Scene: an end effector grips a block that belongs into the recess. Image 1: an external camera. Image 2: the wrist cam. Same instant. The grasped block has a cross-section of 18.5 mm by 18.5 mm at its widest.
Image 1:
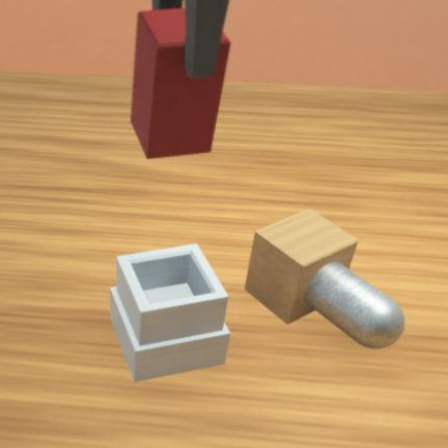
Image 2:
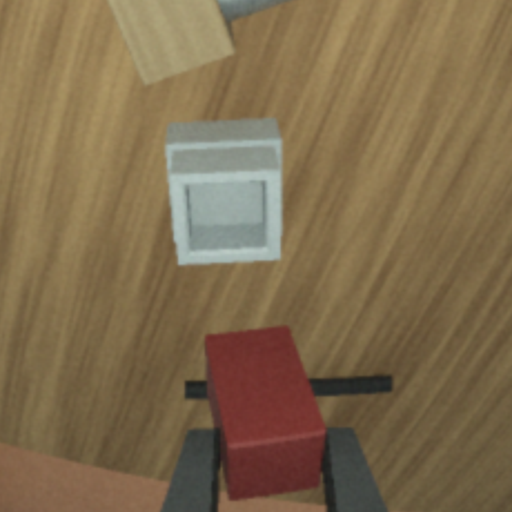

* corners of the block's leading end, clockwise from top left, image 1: [132, 124], [189, 118], [207, 152], [148, 159]
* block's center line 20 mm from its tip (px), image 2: [263, 423]

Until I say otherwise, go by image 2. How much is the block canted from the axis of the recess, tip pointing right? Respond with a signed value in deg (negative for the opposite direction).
-7

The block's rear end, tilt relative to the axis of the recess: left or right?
right
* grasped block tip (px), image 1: [169, 138]

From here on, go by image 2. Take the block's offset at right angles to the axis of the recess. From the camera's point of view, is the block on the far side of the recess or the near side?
The far side

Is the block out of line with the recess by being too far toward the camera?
No
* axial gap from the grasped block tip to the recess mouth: 53.2 mm

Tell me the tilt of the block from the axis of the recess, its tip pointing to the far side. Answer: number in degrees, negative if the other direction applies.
0
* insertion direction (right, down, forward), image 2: [-0.06, -0.41, 0.91]

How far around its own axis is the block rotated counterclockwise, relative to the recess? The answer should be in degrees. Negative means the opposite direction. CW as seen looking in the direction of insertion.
-2

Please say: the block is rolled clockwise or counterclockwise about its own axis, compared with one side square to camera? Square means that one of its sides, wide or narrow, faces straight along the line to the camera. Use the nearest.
clockwise
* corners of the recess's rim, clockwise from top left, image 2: [185, 187], [265, 183], [266, 249], [190, 253]
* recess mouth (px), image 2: [227, 219]
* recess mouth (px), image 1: [170, 275]
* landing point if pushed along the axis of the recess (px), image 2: [235, 231]
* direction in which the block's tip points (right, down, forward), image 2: [-0.18, -0.40, 0.90]
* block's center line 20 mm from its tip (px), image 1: [177, 72]
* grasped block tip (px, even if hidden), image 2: [246, 358]
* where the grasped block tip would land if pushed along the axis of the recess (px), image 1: [160, 281]
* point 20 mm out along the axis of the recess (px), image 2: [229, 259]
